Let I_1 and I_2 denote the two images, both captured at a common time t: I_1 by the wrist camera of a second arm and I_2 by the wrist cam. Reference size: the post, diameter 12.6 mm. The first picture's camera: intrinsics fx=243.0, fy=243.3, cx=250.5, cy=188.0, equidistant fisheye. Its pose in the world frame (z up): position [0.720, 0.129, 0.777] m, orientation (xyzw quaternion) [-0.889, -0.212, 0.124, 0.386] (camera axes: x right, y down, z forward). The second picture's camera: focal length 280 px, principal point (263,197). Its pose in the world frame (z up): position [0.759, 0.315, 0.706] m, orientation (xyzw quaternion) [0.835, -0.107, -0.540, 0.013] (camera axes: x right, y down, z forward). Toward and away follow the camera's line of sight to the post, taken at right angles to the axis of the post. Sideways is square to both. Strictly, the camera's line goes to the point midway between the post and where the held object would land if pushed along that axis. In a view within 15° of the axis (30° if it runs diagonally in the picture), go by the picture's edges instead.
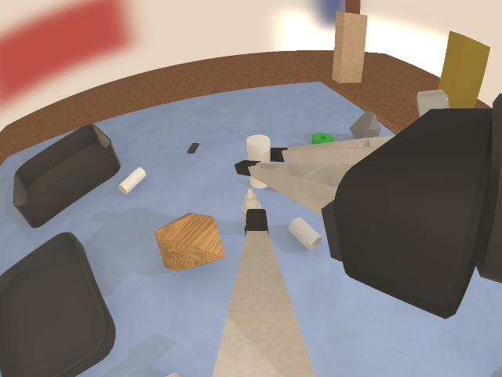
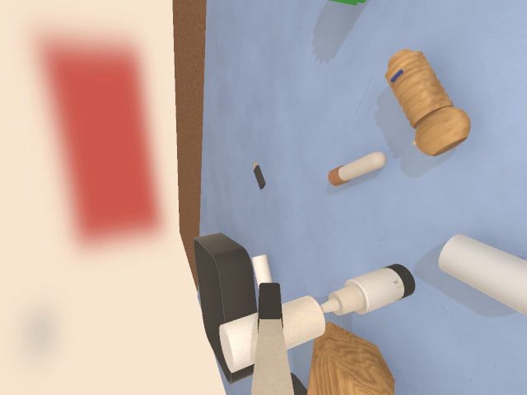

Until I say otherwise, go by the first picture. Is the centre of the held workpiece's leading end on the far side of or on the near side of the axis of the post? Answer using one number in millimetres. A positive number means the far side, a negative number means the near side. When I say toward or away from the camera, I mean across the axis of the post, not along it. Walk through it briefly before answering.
The first picture: leading end at (260,181), post at (249,189)
The second picture: leading end at (313,314), post at (321,309)
Let g be the gap along the axis, d the offset away from the first picture's camera, and s the offset to the right in the first picture
s ≈ 9.5 mm
In the first picture it looks 5.9 mm out along the axis: 0.74 g + 0.67 d - 0.02 s = 5.9
In the second picture it looks 1.0 mm across the axis (down is positive): -0.99 d - 0.16 s = 1.0
Solving: g = 10.5 mm, d = -2.5 mm
Final answer: -2.5
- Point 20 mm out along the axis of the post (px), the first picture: (248,172)
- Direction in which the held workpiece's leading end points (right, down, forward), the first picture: [0.06, 0.74, 0.67]
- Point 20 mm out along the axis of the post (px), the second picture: (287,322)
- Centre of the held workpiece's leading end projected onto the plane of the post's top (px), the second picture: (332,307)
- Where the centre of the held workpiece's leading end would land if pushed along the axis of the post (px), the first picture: (260,190)

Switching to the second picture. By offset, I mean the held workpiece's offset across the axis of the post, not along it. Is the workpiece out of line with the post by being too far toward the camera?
Yes
